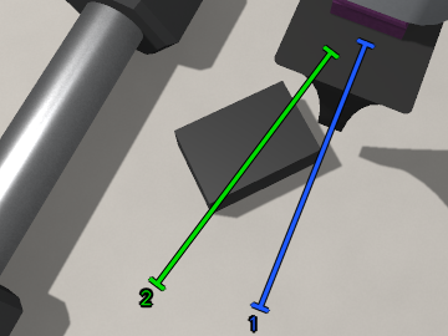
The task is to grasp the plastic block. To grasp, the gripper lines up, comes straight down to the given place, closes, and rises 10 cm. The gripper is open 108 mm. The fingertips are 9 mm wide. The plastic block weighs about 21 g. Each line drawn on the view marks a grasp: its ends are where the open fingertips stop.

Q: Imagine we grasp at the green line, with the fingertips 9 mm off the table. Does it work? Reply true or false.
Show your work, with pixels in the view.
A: Open fingertips: [156, 283] and [331, 52]
Way in: clear.
The fingers overlap it by 9 mm from their tips.
Width at the pads: 50 mm
Once gripped, the pads press on it about 15° from head-on.
Weight: about 21 g
Center of mass: [247, 147], 4 mm horizontally from the middle of where it's gripped
The pads can hold that.
Answer: true
